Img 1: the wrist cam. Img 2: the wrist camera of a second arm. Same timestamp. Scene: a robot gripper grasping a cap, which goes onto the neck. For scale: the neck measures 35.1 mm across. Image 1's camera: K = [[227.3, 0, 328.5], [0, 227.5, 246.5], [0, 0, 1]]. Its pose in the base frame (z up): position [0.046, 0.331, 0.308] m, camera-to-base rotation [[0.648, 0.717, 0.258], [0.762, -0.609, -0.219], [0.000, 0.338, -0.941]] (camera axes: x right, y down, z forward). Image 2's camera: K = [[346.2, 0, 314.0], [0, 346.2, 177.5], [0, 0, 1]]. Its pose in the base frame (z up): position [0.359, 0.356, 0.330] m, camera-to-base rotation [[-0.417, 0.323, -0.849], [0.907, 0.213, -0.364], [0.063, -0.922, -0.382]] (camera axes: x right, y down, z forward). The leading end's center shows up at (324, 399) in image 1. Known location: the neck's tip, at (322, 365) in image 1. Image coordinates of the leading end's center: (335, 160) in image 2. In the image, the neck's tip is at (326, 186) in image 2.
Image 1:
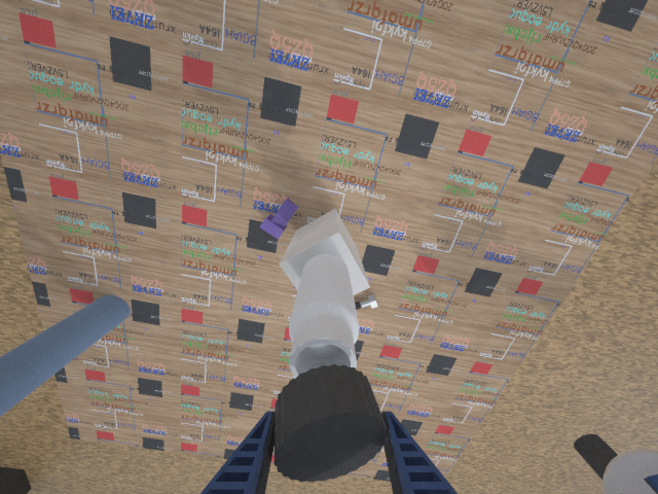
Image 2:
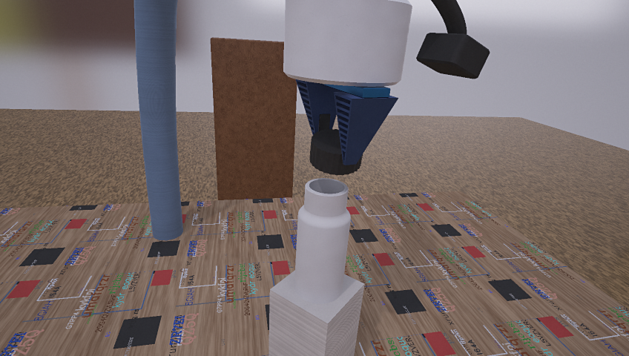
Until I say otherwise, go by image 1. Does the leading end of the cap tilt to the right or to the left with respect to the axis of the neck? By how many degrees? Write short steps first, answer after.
Leading end at (324, 399)
10 mm back along its center line: (329, 425)
If it were straight, that would be at (324, 424)
The difference has a component of 5.0 px to the right
At about 2.62 px/mm, that's 5.0 / 2.62 = 1.9 mm
Its rear end leans asin(1.9 / 10) = 11° that way, so its leading end points to the left
Final answer: 11° left
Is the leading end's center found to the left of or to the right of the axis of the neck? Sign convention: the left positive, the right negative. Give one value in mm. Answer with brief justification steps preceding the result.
Leading end at (324, 399), neck at (322, 365)
Gap along the axis ≈ 21.7 mm
Pushed straight on, it lands at (325, 358)
Its miss has a component of 2.2 px to the right
Scale that way ≈ 1.94 px/mm
Offset = 2.2 / 1.94 = 1.1 mm
Final answer: -1.1
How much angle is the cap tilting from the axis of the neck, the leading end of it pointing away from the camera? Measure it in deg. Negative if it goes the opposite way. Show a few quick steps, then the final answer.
If it were straight, the cap would be seen about 54° from end-on
It's seen about 58° from end-on
Its rear end leans 58 - 54 = 4° further from the camera, so its leading end points nearer to the camera
Final answer: -4
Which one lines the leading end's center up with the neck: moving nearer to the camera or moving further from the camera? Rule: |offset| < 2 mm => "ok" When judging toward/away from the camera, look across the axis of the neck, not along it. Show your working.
Image 1: leading end at (324, 399), neck at (322, 365)
Image 2: leading end at (335, 160), neck at (326, 186)
Let g be the gap along the axis, d the offset away from image 1's camera, and s the offset to the right in image 1
s ≈ 1.1 mm
In image 1 it looks 12.6 mm out along the axis: 0.74 g + 0.68 d = 12.6
In image 2 it looks 20.3 mm out along the axis: 0.92 g - 0.18 d - 0.36 s = 20.3
Solving: g = 21.5 mm, d = -4.9 mm
Final answer: further
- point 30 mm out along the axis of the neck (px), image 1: (321, 428)
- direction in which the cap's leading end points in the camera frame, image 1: [-0.19, -0.40, 0.90]
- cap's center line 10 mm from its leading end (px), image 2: (336, 149)
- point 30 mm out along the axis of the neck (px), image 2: (329, 150)
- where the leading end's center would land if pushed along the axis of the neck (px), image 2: (332, 186)
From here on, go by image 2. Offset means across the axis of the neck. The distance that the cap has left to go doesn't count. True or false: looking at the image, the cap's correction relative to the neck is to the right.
False
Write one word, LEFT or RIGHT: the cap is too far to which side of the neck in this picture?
RIGHT
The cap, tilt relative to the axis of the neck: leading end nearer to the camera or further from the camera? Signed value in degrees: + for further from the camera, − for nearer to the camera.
11
